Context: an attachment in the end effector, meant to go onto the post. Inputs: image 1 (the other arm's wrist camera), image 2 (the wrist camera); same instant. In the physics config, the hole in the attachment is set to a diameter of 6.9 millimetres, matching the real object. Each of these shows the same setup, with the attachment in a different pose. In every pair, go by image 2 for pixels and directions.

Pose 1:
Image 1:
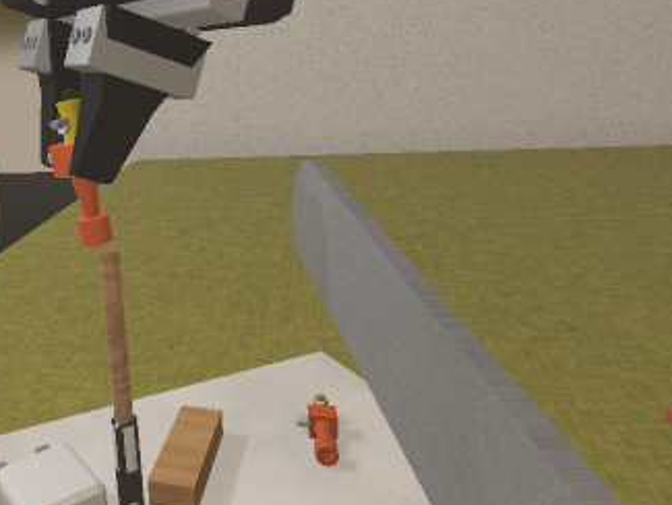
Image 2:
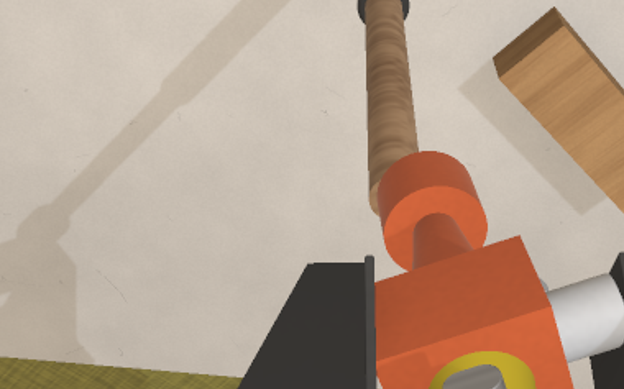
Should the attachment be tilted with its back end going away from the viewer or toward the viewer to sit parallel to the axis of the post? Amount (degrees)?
Away, 4°

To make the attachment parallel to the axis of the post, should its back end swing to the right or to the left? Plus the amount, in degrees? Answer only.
Left, 4°
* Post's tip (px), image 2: (396, 198)
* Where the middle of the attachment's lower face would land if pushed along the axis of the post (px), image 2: (423, 180)

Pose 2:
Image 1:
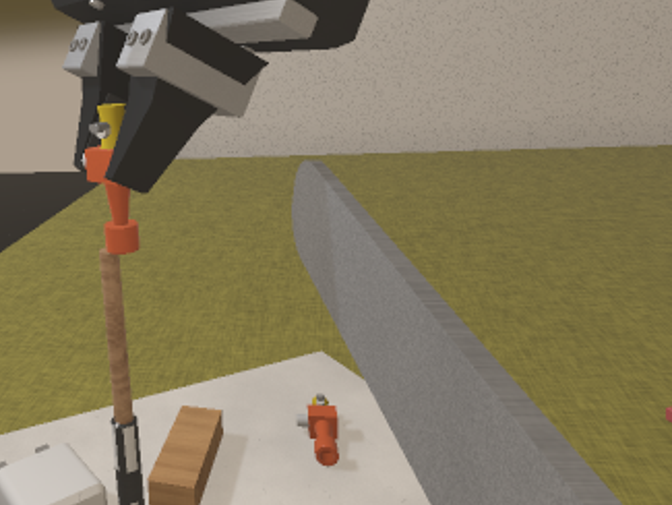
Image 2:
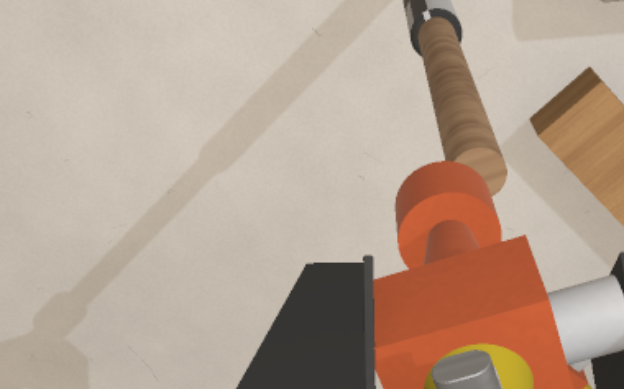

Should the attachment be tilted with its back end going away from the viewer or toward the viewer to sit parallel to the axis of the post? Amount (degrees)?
0°

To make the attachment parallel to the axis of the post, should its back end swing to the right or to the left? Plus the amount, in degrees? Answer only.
0°
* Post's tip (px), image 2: (478, 174)
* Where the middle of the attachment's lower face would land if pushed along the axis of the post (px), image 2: (442, 202)

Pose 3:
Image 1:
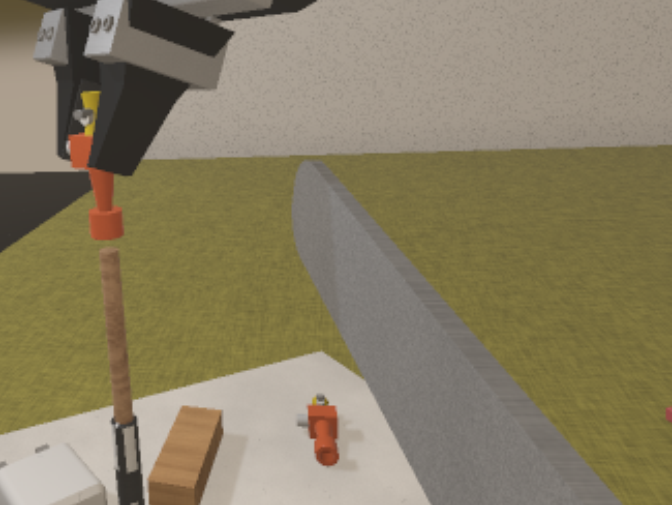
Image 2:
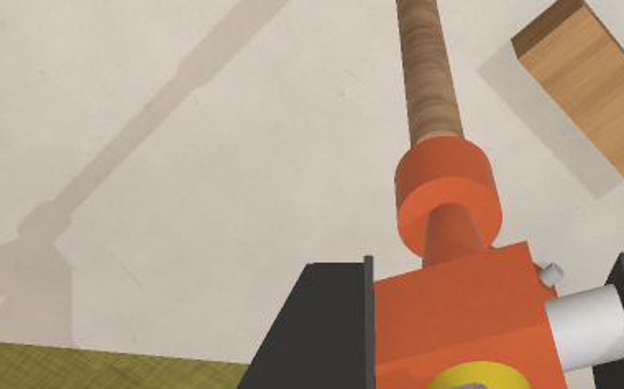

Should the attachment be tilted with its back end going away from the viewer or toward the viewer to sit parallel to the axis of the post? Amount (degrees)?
0°

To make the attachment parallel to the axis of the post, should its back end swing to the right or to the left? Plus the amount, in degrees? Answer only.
0°
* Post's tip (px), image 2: (439, 155)
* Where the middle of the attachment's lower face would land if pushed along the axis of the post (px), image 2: (439, 155)

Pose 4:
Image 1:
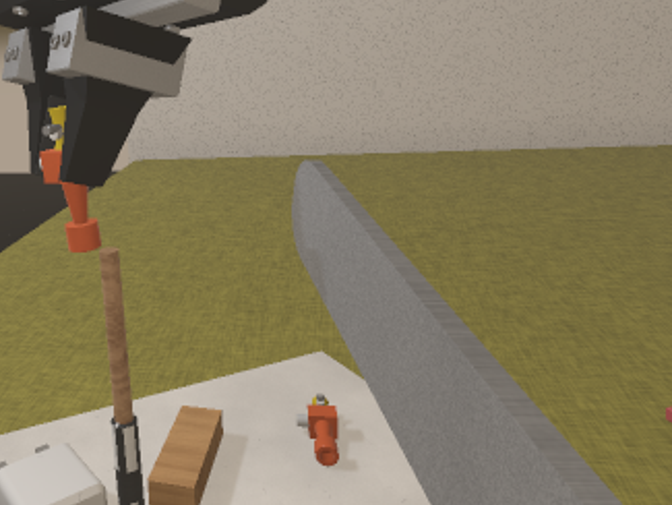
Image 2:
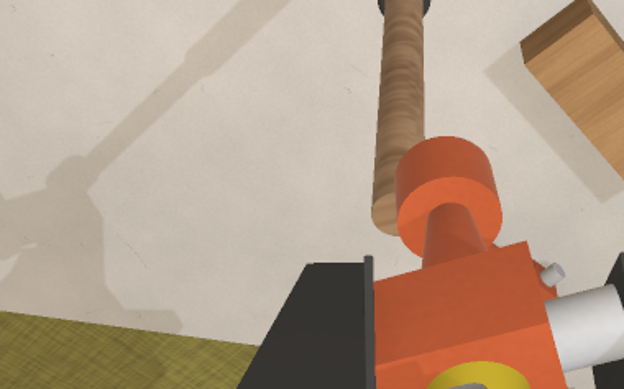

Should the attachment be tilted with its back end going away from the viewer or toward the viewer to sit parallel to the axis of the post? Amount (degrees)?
Away, 3°

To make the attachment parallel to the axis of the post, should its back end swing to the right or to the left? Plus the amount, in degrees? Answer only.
Left, 3°
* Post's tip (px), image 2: (398, 214)
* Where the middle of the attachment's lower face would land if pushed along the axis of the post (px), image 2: (442, 172)

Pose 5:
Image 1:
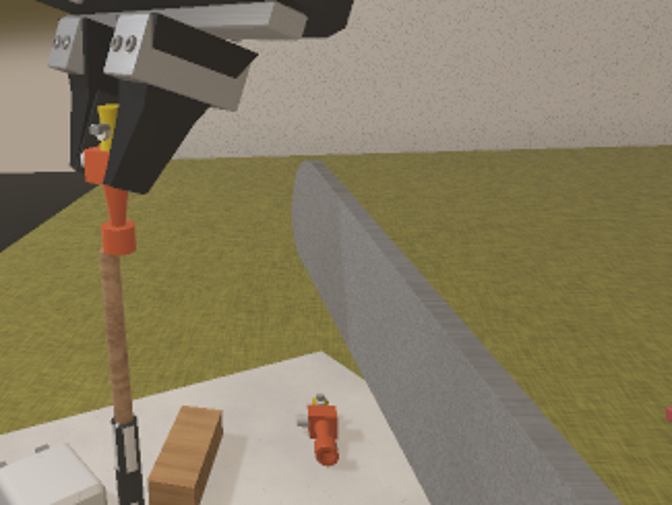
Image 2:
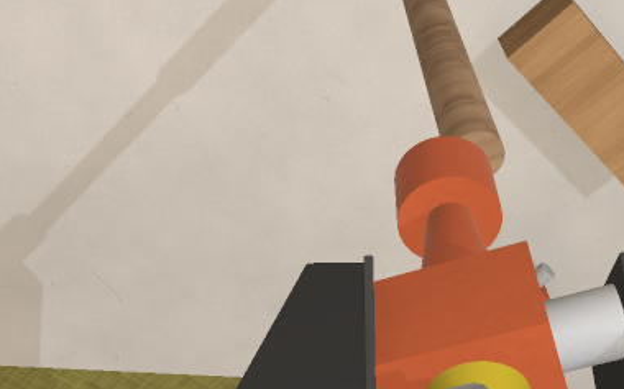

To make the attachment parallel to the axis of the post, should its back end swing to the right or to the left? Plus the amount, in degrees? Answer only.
Right, 3°
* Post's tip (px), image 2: (475, 157)
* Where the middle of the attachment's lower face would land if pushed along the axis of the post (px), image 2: (442, 175)

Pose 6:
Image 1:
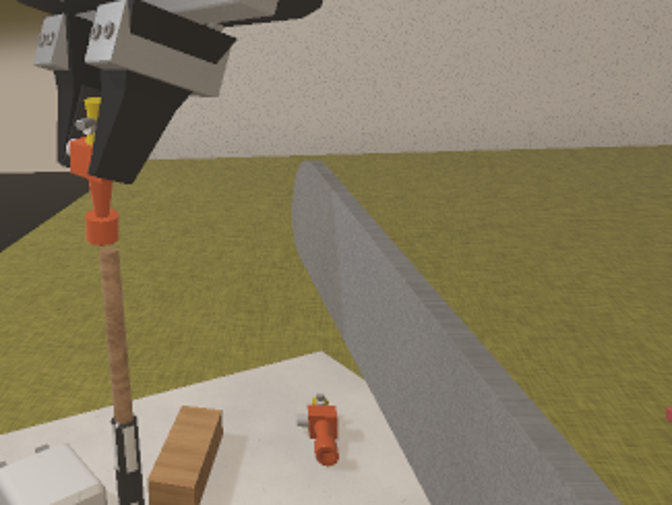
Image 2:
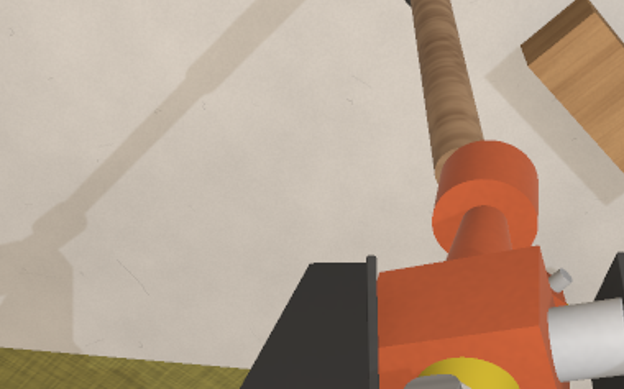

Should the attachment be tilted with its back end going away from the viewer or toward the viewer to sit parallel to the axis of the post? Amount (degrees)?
Away, 4°

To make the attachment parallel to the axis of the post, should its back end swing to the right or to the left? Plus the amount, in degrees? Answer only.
Right, 10°
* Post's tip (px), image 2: (462, 171)
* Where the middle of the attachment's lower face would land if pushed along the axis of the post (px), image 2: (484, 166)
